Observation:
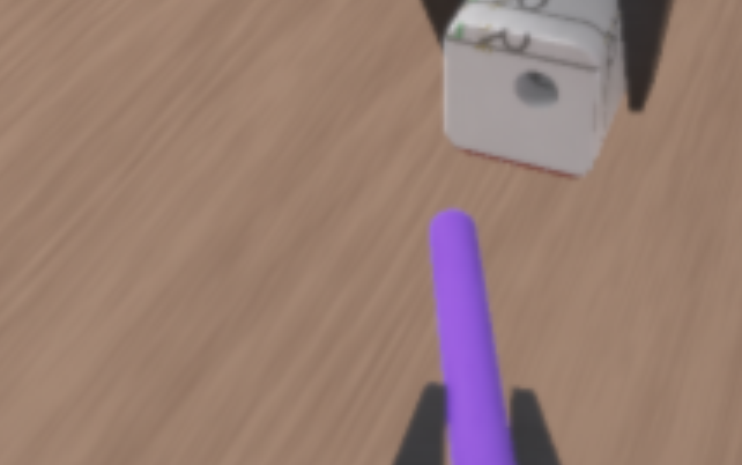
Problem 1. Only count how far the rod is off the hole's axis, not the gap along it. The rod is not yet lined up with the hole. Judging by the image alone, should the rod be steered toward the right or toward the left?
Toward the right

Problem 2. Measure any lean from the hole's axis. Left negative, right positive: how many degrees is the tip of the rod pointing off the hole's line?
-15°

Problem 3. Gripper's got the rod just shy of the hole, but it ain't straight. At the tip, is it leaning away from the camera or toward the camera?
Away

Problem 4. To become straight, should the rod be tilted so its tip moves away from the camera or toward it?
It should be tilted so its tip moves toward the camera.

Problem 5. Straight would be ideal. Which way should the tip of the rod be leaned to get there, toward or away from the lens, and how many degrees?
Toward the lens, 22°
